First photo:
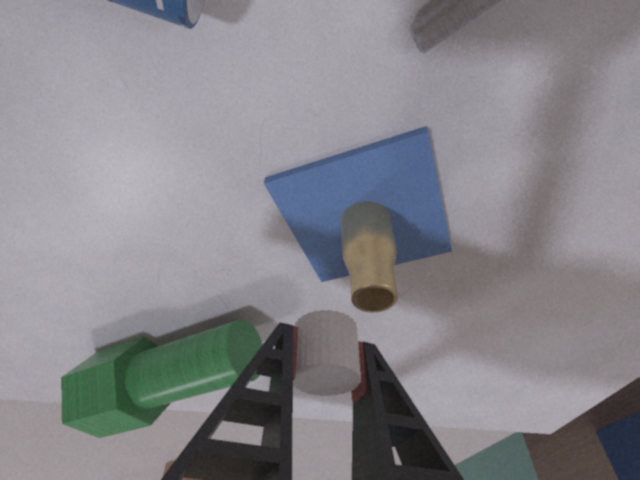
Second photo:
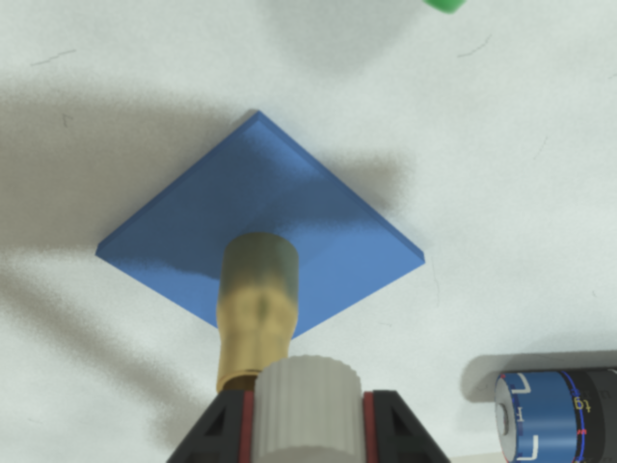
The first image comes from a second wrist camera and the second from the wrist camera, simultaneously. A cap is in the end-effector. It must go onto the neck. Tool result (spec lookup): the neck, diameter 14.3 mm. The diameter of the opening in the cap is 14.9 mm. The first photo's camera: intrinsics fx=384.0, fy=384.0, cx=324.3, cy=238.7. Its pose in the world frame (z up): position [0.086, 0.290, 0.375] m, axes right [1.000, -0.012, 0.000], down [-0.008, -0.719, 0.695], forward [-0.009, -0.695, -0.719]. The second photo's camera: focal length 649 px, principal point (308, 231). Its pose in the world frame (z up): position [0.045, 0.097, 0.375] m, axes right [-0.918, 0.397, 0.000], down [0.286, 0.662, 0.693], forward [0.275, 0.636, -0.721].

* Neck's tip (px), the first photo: (374, 299)
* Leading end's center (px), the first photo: (325, 328)
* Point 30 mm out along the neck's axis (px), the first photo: (385, 397)
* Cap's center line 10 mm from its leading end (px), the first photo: (325, 358)
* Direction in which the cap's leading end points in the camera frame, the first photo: [0.00, -0.69, 0.72]
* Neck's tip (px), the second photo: (251, 391)
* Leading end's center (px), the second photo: (308, 385)
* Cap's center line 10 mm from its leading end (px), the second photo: (308, 436)
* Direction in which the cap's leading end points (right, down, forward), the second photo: [0.00, -0.69, 0.72]
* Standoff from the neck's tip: 6.1 mm
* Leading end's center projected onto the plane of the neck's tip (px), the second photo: (308, 357)
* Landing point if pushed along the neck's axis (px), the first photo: (325, 311)
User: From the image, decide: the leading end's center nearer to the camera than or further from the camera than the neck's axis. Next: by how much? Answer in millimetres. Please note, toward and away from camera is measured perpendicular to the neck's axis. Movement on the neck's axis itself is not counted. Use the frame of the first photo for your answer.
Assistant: 5.1 mm further
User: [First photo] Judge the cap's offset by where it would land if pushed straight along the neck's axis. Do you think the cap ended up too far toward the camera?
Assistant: No
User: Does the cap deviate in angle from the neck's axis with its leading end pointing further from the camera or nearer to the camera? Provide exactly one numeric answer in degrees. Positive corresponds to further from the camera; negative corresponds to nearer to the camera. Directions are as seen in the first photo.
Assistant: 0
